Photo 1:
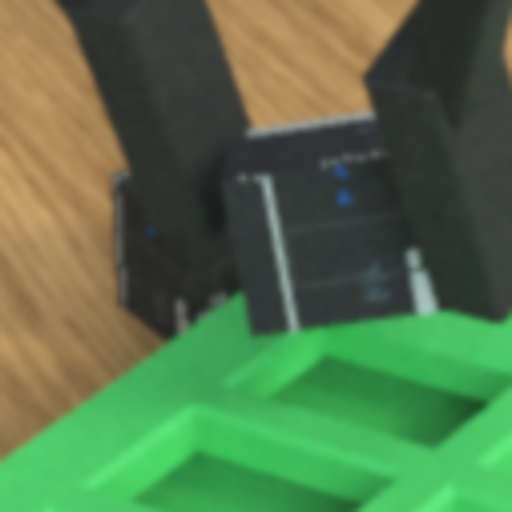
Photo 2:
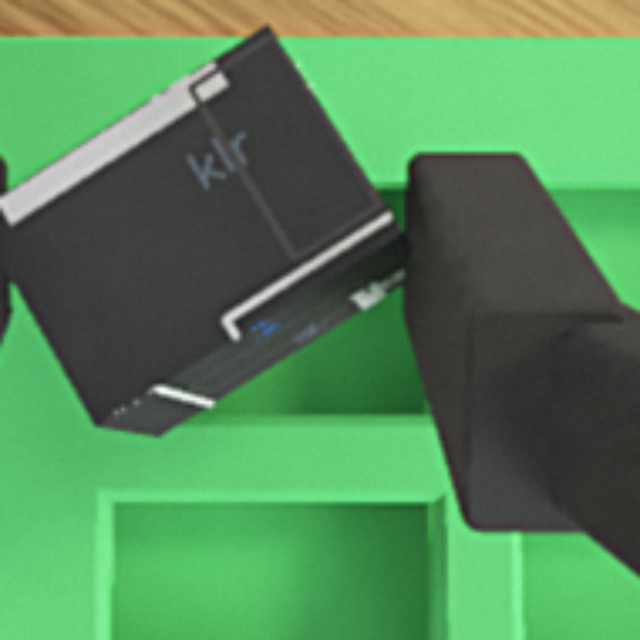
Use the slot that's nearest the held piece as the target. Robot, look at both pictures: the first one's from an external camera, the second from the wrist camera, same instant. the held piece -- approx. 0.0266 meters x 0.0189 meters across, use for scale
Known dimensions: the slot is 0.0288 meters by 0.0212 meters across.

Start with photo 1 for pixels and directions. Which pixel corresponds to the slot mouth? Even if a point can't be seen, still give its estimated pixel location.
(376, 376)
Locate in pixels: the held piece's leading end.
(362, 295)
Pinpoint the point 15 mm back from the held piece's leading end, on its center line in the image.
(342, 182)
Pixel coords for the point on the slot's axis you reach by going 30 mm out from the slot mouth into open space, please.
(372, 159)
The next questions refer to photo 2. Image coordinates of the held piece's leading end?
(235, 259)
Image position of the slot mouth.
(271, 296)
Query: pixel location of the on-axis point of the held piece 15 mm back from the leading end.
(197, 234)
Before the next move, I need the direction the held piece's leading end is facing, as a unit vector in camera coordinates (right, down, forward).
[0.19, 0.18, 0.96]
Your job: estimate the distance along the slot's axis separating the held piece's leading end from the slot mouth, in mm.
9.5
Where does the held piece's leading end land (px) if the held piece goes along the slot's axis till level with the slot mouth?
(234, 270)
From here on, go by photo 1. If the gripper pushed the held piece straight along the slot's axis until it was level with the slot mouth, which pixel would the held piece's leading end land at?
(363, 362)
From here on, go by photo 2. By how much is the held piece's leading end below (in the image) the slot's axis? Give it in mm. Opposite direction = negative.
-2.3
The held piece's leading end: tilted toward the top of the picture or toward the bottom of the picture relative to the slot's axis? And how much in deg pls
1.7° down
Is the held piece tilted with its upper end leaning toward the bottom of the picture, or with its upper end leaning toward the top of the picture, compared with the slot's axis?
up
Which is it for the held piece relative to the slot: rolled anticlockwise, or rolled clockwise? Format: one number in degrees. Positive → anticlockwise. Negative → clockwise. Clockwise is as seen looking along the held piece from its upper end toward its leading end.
31.2
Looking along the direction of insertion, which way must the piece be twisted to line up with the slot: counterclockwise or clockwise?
clockwise
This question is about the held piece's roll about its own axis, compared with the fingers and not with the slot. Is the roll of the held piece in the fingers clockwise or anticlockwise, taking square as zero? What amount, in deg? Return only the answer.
31.1° anticlockwise
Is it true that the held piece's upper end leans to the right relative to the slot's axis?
no
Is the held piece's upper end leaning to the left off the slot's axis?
yes
